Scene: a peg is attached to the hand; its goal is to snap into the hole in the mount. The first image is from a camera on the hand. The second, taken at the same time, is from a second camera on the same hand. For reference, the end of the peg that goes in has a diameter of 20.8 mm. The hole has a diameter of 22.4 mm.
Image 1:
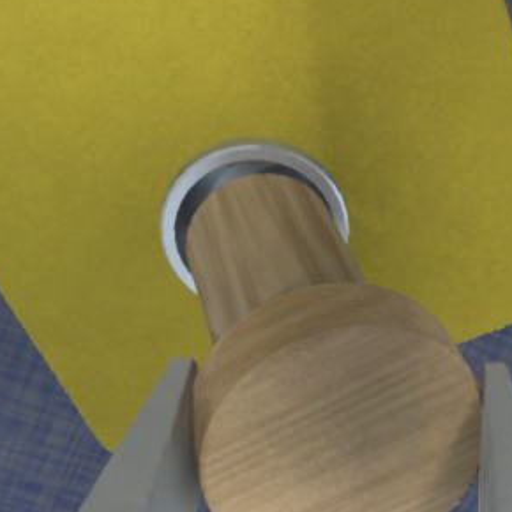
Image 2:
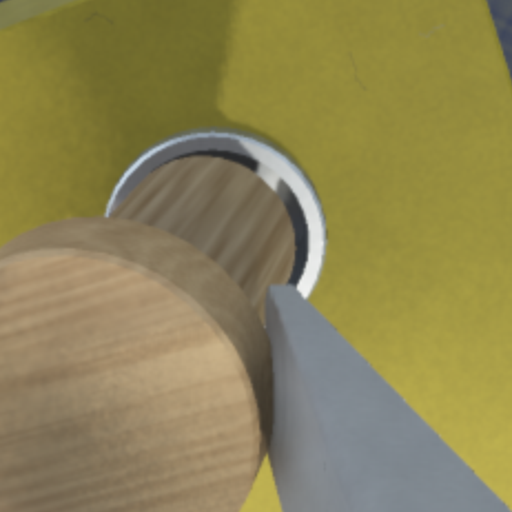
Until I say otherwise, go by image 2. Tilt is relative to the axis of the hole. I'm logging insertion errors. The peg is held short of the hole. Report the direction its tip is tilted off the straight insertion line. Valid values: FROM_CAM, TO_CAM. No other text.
TO_CAM
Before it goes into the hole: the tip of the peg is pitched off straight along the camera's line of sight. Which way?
Toward the lens
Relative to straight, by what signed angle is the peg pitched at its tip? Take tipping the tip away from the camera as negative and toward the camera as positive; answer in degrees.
+2°
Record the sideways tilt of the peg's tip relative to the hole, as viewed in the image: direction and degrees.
Right, 9°
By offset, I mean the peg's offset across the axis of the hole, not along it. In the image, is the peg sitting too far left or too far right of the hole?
Left
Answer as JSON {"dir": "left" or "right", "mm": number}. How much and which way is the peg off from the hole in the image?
{"dir": "left", "mm": 0.8}
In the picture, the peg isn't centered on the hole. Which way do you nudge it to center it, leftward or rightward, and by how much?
Rightward, 0.8 mm
